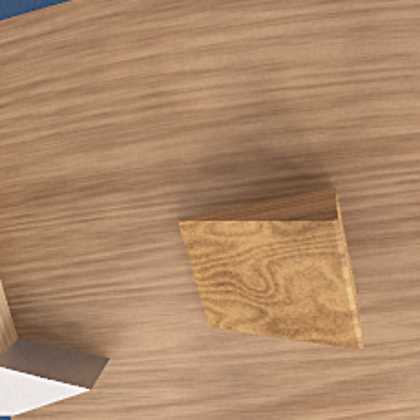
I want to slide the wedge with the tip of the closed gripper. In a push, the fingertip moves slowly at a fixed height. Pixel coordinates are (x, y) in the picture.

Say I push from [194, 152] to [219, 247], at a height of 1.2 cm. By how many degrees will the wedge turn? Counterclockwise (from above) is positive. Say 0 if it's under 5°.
23
